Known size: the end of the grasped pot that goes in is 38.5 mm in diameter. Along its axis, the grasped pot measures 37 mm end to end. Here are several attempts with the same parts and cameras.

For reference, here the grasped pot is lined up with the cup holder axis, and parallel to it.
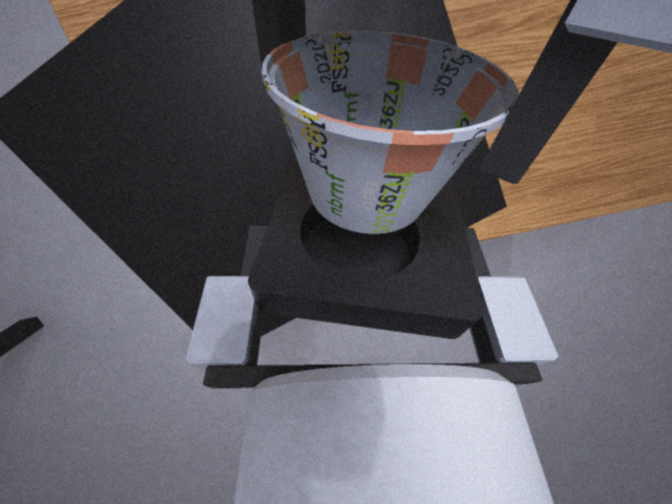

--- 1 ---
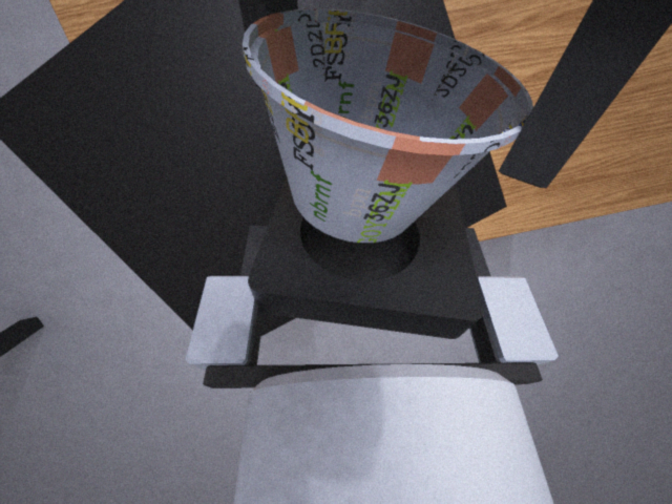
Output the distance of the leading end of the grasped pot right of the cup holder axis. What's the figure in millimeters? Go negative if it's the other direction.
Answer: -3.7
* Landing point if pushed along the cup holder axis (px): [348, 243]
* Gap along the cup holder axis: 24.1 mm

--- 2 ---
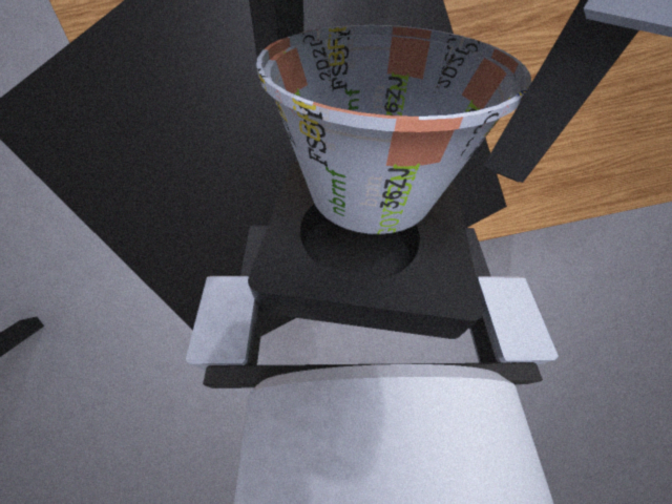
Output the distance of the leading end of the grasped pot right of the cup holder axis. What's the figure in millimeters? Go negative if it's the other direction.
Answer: 1.3
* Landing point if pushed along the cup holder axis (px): [362, 235]
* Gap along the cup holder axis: 22.1 mm

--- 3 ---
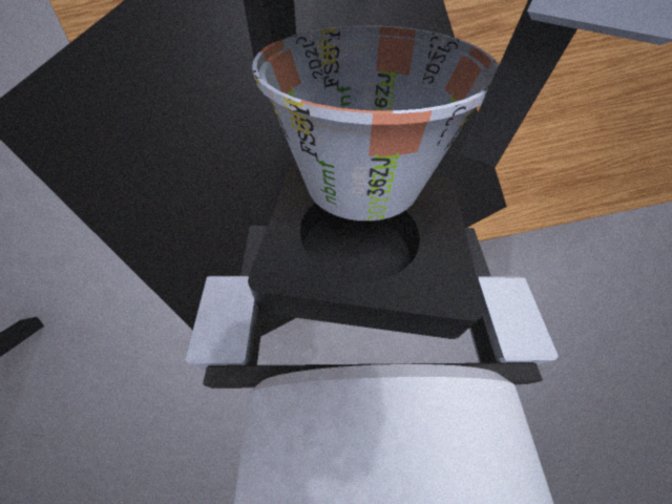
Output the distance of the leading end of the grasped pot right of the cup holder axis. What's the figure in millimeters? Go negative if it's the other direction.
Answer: -1.9
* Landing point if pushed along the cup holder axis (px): [356, 221]
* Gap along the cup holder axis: 20.0 mm

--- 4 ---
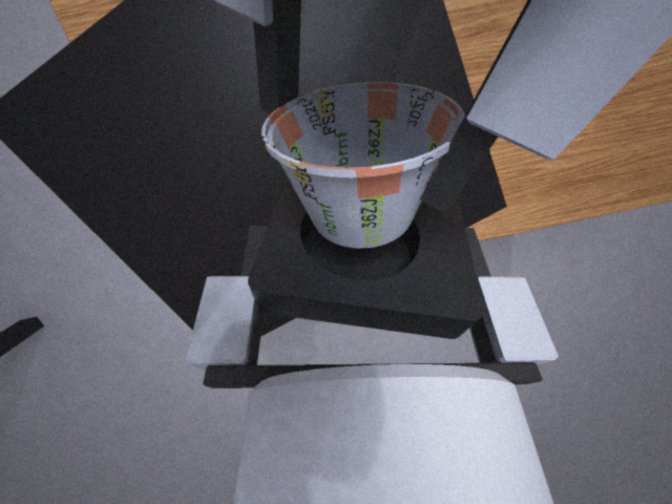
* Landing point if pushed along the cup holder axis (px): [360, 220]
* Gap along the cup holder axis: 4.7 mm

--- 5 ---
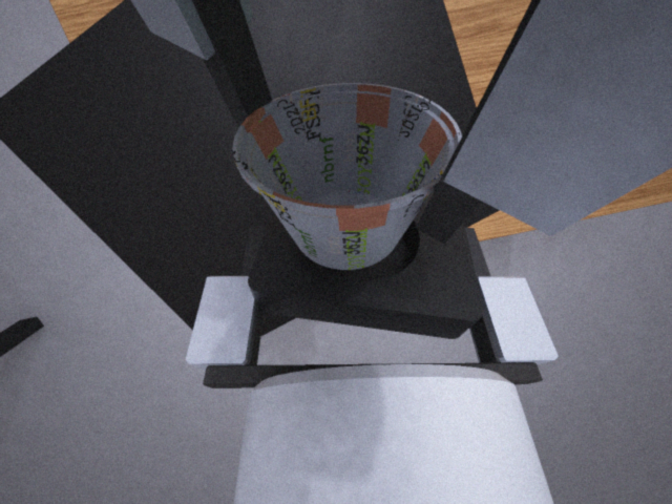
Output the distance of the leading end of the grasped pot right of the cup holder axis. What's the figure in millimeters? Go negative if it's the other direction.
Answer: -5.3
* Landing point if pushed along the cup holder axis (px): [345, 237]
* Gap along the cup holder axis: 6.5 mm

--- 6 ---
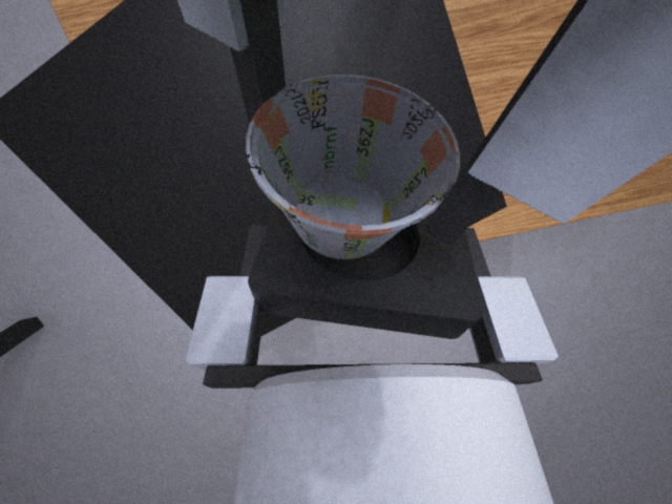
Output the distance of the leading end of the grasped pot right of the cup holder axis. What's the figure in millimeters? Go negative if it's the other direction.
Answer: -7.4
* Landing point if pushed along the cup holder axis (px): [342, 221]
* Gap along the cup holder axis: 3.9 mm

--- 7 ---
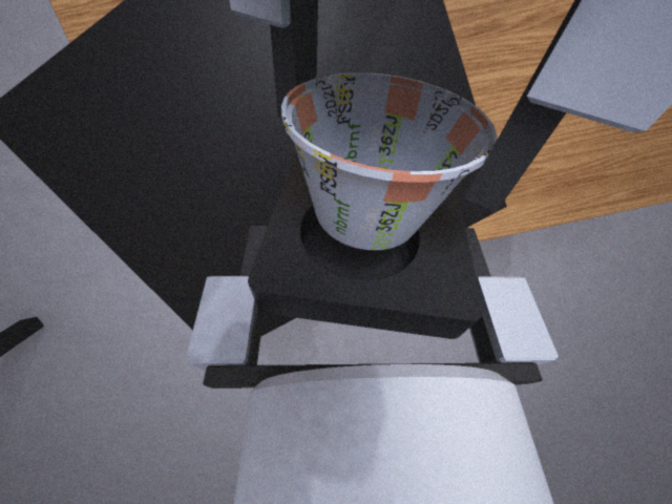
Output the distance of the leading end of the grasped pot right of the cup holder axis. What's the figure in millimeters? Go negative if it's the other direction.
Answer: 1.3
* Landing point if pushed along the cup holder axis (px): [364, 225]
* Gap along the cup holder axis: 8.0 mm
